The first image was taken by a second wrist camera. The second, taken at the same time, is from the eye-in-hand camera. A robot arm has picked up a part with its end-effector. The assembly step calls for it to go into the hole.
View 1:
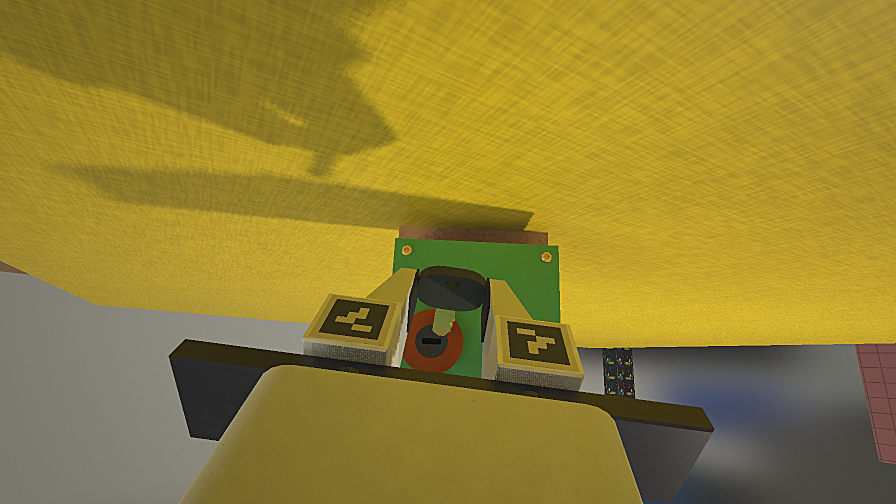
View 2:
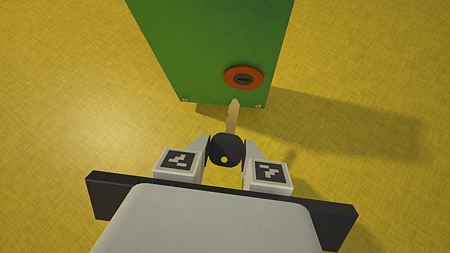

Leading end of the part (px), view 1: [441, 333]
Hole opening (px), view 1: [431, 341]
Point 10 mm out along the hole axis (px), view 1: [430, 339]
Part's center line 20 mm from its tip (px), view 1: [447, 307]
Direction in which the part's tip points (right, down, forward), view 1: [-0.11, 0.58, 0.81]
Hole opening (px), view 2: [243, 79]
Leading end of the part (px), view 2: [234, 99]
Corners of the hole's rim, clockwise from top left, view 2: [237, 78], [249, 78], [249, 81], [237, 80]
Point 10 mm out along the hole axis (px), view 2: [241, 93]
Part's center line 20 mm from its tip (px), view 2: [229, 130]
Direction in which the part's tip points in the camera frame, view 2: [0.17, -0.98, -0.01]
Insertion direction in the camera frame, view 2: [0.13, -0.93, 0.34]
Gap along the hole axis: 12.8 mm
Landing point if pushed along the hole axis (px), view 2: [237, 81]
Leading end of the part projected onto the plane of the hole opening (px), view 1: [441, 335]
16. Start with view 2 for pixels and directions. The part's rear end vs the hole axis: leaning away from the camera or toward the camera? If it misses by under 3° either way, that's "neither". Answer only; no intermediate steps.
Away
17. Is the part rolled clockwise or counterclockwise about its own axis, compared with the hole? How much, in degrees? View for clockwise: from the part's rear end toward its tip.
5° clockwise
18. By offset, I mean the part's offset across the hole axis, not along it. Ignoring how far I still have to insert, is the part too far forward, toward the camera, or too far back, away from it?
It's too far back.
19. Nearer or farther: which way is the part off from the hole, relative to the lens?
Farther
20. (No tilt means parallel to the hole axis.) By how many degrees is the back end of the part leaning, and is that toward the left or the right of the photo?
3°, toward the left.
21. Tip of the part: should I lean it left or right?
Left.
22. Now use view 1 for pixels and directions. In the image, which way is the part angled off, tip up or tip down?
Tip down
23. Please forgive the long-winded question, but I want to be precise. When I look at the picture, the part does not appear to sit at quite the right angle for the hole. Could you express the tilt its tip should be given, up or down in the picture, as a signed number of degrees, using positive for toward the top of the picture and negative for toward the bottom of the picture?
+20°
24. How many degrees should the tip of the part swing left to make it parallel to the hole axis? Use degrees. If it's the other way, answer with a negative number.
-5
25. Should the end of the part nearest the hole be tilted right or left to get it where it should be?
right
